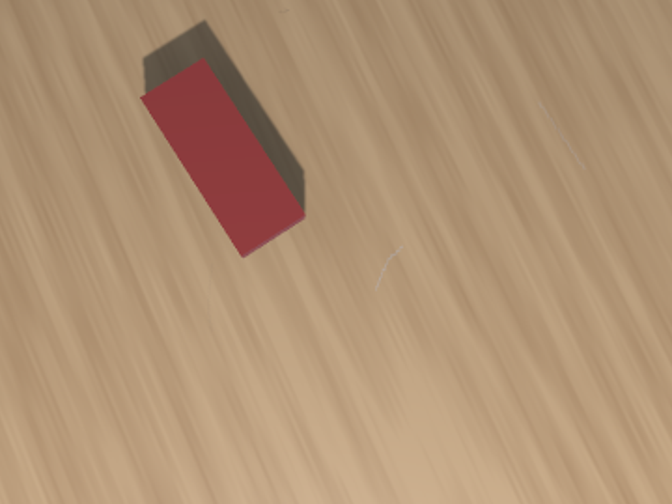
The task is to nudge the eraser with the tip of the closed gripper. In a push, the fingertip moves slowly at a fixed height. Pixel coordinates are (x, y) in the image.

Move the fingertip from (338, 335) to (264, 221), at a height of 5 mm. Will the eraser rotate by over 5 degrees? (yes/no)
no
